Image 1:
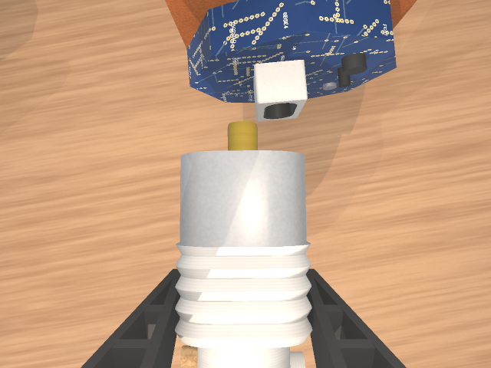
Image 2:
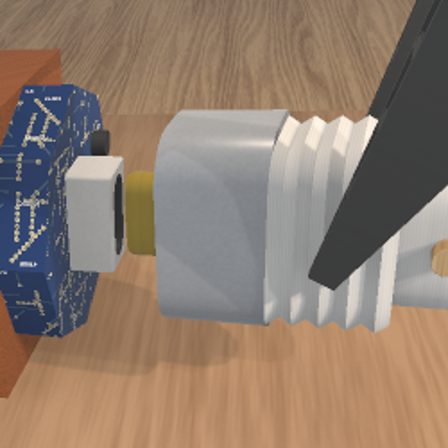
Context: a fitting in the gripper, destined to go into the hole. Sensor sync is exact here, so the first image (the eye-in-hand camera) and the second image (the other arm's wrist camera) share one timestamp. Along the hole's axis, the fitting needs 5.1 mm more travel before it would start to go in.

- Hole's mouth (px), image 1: (279, 111)
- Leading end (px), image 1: (242, 128)
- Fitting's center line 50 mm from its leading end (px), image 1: (243, 314)
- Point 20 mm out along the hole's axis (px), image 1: (285, 180)
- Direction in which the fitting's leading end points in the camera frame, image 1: [-0.01, -1.00, 0.08]
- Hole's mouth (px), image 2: (118, 215)
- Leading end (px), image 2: (130, 213)
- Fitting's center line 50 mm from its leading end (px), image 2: (385, 224)
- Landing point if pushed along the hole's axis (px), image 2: (107, 212)
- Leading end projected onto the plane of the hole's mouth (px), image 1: (241, 110)
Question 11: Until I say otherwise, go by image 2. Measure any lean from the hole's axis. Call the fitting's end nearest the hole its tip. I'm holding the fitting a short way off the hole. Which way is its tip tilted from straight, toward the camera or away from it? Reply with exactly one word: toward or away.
away
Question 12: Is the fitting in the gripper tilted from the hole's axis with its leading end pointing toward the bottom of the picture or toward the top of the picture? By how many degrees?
0°
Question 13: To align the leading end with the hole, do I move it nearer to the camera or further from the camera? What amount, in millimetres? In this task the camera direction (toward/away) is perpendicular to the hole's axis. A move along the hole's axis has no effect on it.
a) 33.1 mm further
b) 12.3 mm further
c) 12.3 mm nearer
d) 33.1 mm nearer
b
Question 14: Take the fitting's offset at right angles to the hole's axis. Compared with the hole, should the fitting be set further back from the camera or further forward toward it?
Further back
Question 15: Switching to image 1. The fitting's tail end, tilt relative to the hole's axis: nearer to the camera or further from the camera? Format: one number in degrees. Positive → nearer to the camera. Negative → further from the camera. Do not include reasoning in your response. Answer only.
2
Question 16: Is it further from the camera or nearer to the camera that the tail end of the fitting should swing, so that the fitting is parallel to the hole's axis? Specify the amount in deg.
Further, 2°
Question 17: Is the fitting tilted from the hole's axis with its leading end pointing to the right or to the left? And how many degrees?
Right, 4°
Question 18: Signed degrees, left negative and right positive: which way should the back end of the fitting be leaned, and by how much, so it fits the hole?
+4°
